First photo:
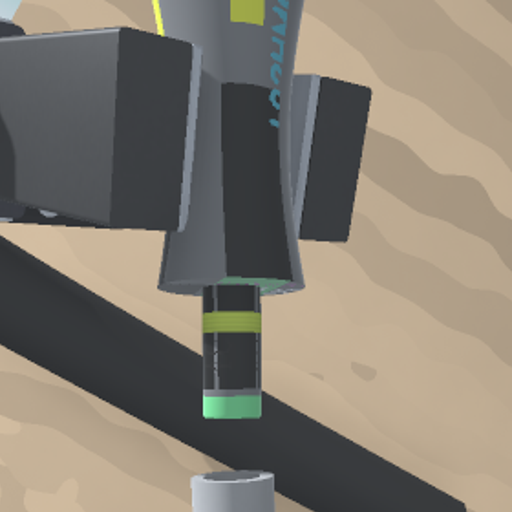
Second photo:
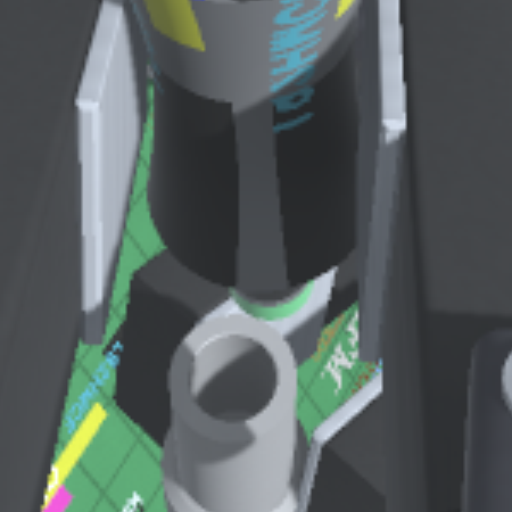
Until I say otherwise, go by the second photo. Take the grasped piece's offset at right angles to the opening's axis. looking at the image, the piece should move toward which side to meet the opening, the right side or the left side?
the left side
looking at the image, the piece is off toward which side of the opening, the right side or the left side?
the right side
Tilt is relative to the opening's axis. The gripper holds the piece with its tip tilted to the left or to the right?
The tip is tilted to the right.
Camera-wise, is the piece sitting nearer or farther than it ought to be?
farther
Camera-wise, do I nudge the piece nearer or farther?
nearer
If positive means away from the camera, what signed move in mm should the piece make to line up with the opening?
-4.1 mm
